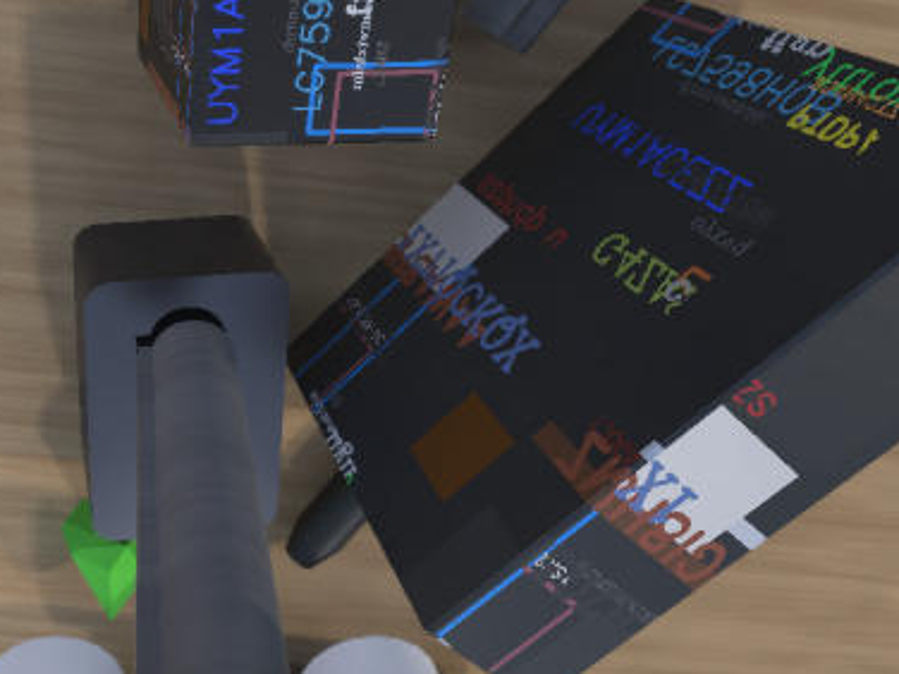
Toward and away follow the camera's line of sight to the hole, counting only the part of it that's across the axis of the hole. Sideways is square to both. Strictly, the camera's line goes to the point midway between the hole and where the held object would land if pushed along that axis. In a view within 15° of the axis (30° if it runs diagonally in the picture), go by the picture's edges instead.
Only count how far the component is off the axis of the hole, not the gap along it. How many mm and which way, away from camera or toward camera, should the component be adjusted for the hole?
5.3 mm away from the camera.
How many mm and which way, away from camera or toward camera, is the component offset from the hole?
5.3 mm toward the camera.
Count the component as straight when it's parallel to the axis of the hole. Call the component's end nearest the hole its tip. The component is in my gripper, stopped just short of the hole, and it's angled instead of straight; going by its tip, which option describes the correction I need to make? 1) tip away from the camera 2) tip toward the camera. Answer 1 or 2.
2
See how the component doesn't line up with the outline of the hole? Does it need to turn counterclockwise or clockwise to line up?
counterclockwise
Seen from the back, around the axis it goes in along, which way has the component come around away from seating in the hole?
Clockwise
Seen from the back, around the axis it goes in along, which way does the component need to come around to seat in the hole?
Counterclockwise
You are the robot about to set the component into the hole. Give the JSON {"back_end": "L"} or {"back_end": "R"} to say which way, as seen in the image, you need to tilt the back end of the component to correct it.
{"back_end": "R"}
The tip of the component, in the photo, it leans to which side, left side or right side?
right
